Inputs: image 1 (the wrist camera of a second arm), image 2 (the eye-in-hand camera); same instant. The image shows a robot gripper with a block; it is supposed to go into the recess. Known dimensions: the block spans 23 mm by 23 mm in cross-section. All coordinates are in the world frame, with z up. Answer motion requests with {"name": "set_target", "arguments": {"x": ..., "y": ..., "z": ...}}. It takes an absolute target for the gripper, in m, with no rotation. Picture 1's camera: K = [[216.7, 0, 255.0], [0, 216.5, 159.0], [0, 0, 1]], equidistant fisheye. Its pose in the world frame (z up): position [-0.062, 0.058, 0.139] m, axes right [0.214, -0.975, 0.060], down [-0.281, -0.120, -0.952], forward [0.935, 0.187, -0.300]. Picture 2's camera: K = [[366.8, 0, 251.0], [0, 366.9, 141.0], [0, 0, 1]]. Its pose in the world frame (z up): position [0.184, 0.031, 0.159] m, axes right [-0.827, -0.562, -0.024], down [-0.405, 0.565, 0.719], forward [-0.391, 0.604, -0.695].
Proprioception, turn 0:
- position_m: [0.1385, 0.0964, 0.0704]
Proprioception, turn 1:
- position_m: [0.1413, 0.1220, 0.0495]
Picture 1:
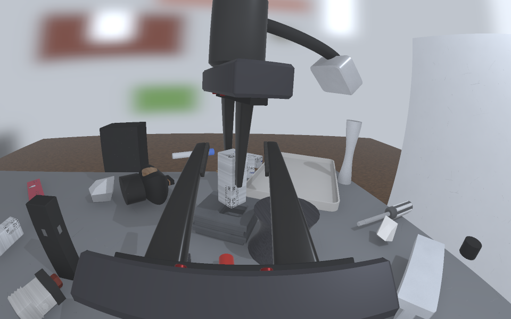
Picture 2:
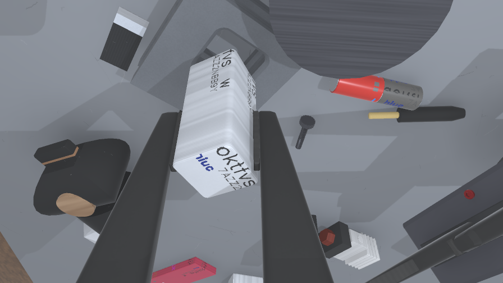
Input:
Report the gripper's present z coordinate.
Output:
0.0495
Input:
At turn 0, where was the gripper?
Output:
[0.1385, 0.0964, 0.0704]
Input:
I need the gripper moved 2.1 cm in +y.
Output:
{"name": "set_target", "arguments": {"x": 0.1413, "y": 0.1430, "z": 0.0495}}
